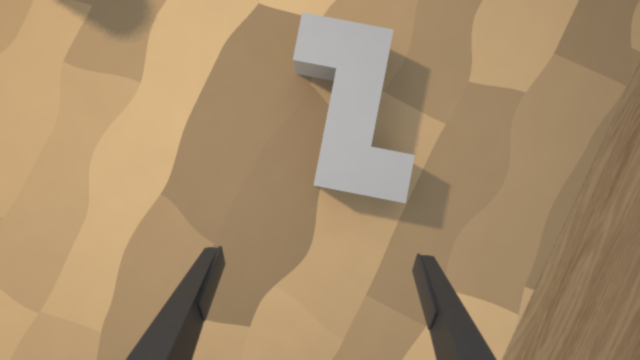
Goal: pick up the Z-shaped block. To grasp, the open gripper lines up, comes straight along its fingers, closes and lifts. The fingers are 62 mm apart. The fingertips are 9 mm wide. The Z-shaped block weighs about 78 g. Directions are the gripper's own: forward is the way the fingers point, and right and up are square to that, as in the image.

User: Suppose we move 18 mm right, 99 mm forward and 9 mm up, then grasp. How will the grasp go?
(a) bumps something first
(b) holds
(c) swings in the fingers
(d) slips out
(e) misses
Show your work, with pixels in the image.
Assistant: Open fingertips: (301, 114) and (409, 117)
Their height above the table: 18 mm
Way in: clear.
The fingers overlap it by 8 mm from their tips.
Width at the pads: 28 mm
Once gripped, the pads press on it about 10° from head-on.
Weight: about 78 g
Center of mass: (351, 111)
The pads can hold that.
Answer: b

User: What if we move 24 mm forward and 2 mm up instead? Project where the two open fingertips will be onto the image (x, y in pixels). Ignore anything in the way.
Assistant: (240, 202) and (401, 208)

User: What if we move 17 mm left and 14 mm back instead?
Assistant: (151, 290) and (366, 298)

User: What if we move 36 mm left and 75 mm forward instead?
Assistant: (195, 143) and (313, 147)

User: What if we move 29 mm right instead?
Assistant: (311, 258) and (502, 265)

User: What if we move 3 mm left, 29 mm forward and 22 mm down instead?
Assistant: (241, 240) and (381, 245)

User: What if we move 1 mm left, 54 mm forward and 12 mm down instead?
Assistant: (256, 187) and (383, 192)

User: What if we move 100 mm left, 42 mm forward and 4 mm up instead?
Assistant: (17, 165) and (160, 170)

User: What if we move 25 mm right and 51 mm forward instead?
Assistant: (308, 172) and (442, 177)
